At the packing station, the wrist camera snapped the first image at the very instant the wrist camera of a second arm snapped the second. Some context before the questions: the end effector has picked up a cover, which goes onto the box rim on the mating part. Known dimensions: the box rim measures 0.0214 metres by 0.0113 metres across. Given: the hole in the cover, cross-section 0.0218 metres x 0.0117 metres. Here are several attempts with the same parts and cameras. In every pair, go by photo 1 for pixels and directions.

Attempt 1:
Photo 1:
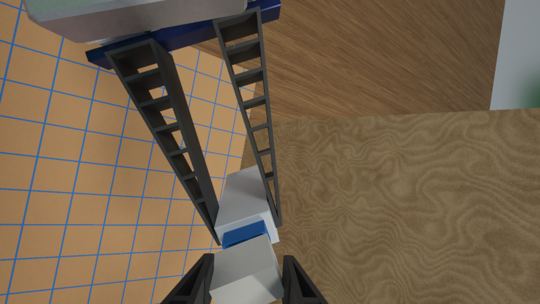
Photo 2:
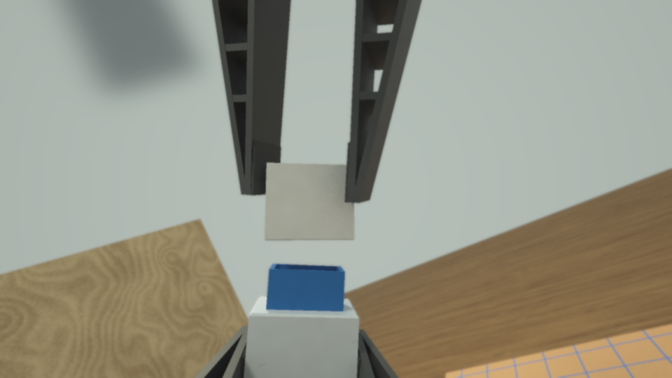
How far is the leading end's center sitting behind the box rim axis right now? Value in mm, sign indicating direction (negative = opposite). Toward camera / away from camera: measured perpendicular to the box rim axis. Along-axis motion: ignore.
-1.8

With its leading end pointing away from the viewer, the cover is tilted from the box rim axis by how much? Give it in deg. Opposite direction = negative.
-1.0

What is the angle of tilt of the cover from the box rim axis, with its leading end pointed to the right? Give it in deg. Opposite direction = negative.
-3.4

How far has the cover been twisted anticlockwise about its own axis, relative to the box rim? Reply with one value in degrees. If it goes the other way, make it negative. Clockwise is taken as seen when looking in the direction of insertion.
1.3
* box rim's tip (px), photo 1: (247, 248)

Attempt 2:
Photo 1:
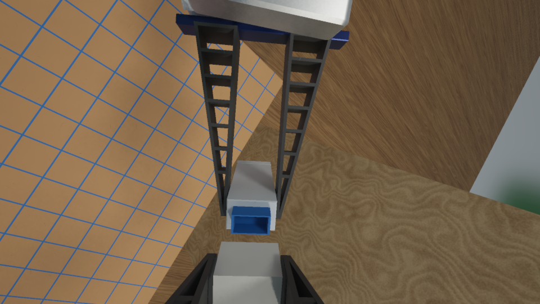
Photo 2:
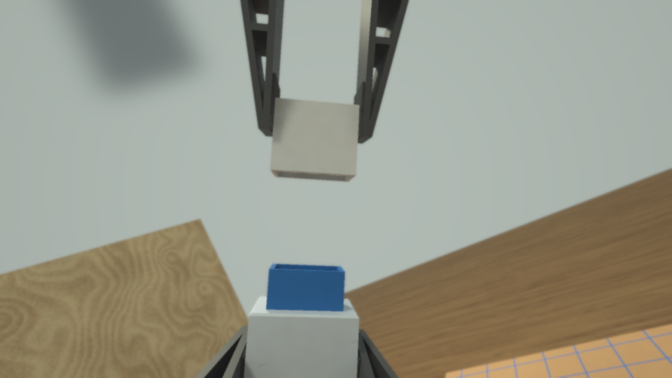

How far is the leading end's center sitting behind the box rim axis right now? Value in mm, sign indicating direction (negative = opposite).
0.0

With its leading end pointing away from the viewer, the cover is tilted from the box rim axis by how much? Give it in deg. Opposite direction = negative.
0.0

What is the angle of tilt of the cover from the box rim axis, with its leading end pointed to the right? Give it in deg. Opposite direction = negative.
0.0

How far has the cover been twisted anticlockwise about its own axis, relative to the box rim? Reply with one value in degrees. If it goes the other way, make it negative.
0.0
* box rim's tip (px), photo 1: (250, 225)

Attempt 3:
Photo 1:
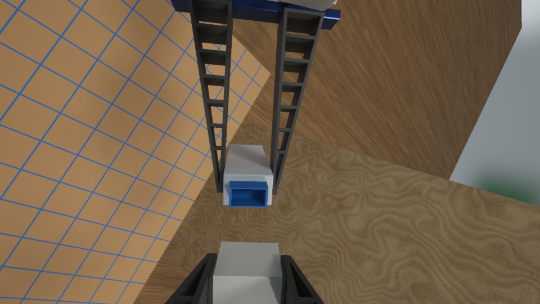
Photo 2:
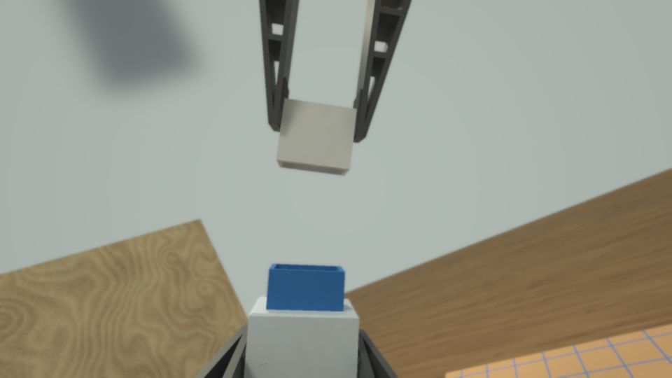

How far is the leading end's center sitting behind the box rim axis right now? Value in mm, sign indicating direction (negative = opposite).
13.8

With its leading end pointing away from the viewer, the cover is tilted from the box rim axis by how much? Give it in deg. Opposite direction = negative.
0.3

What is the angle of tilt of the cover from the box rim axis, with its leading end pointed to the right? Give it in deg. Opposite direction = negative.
3.6

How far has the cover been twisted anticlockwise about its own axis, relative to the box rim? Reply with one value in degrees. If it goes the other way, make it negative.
0.0
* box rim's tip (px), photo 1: (248, 197)

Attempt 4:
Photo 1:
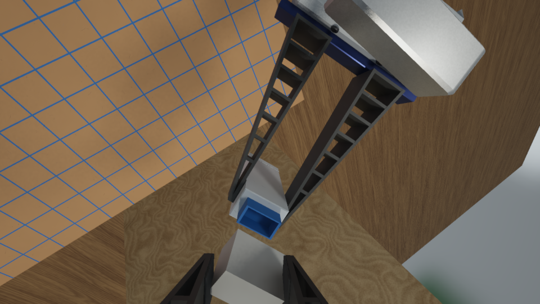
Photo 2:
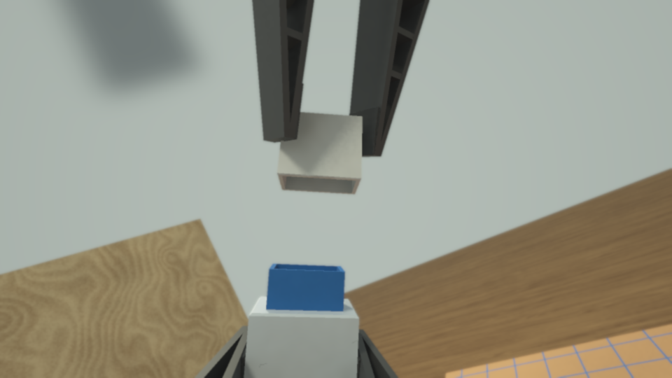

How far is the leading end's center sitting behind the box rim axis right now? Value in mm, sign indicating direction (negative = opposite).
0.1

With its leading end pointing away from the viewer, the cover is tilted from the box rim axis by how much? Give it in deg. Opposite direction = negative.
-11.7

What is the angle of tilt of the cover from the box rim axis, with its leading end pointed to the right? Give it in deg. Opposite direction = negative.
7.5

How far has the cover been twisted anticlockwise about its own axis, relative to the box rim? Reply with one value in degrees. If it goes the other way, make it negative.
-2.3
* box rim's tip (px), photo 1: (259, 222)
